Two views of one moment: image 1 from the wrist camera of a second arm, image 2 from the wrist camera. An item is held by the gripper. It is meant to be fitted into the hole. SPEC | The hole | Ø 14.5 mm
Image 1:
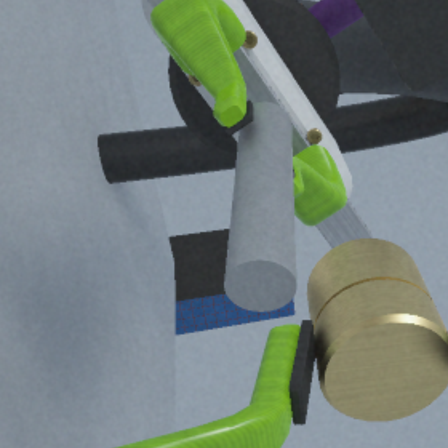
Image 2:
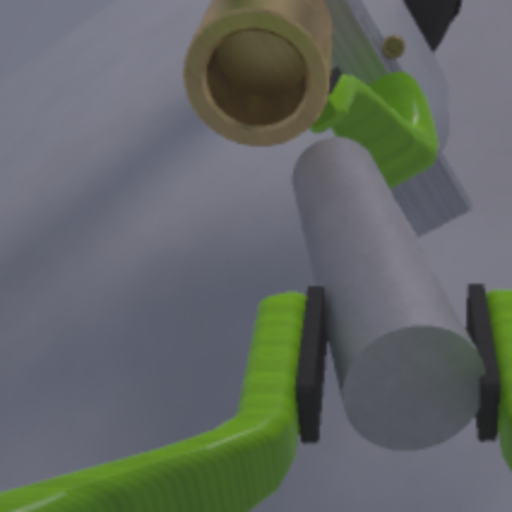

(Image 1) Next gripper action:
Tilt the item's rear end 4° to the left and 11° away from the viewer, pivoting on its tip. Move the item 18 mm to the right and 3 mm away from the viewer. Then slide it straight in.
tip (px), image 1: [260, 287]
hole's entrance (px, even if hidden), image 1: [363, 287]
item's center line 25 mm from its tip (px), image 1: [263, 204]
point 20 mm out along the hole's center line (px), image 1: [348, 237]
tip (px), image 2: [335, 178]
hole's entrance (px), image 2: [256, 81]
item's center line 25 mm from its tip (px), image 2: [359, 242]
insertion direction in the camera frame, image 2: [-0.01, -0.53, 0.85]
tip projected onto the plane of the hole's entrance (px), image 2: [335, 174]
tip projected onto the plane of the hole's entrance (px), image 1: [260, 291]
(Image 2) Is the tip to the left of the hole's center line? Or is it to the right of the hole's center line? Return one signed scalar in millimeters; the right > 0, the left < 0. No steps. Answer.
+13
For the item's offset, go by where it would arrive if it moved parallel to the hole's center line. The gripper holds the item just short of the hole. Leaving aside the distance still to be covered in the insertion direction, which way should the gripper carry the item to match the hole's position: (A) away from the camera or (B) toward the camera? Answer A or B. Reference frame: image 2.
B
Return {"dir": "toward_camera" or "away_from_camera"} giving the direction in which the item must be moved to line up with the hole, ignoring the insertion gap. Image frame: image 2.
{"dir": "toward_camera"}
